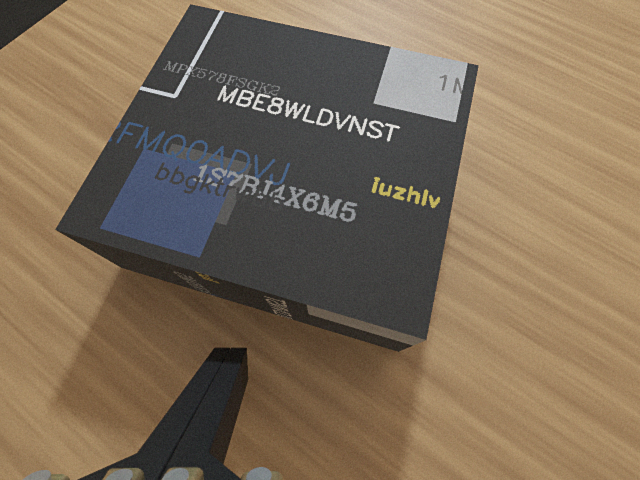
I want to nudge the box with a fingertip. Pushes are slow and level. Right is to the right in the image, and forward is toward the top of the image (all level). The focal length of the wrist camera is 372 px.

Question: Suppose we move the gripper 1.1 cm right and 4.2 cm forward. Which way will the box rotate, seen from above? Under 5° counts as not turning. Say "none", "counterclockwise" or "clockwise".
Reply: none
